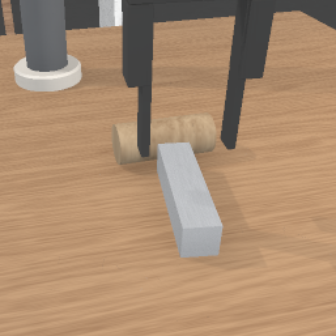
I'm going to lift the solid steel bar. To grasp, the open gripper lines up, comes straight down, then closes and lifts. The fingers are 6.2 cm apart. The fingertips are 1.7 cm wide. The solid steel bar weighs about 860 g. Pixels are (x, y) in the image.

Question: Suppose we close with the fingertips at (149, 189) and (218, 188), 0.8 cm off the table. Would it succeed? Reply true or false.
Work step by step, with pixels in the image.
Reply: Way in: clear.
The fingers overlap it by 2.2 cm from their tips.
Width at the pads: 3.0 cm
Once gripped, the pads press on it head-on.
Weight: about 860 g
Center of mass: (185, 194), 1.7 cm horizontally from the middle of where it's gripped
The pads can hold that.
Answer: true
